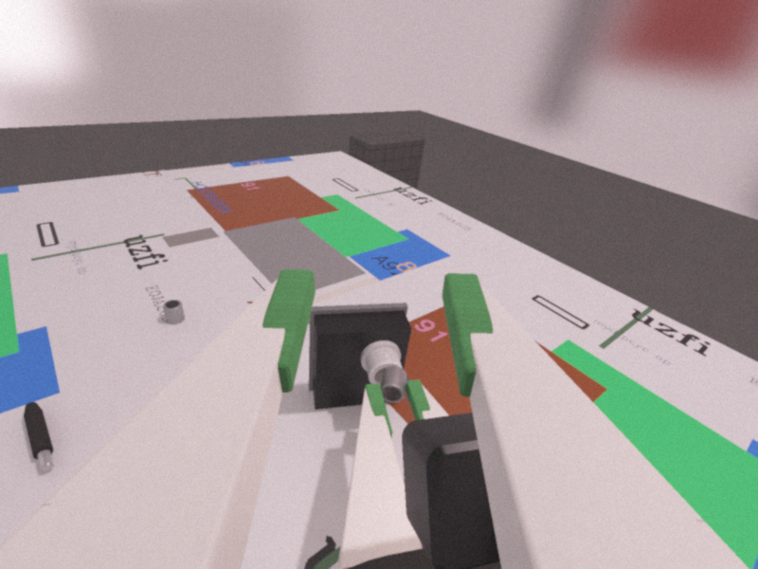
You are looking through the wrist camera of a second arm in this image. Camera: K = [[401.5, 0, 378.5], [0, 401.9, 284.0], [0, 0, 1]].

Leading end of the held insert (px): [394, 374]
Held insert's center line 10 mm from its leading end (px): [392, 387]
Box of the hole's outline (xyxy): [374, 367, 397, 384]
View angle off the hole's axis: 49°
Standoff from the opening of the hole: 0.0025 m
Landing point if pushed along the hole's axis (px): [393, 371]
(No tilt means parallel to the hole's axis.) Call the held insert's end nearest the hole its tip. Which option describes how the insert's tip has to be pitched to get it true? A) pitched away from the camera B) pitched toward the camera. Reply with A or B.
B
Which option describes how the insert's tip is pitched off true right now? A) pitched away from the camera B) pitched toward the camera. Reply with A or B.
A
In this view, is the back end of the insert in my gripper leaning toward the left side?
Yes
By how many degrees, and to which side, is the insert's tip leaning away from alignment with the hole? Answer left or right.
19 degrees, right
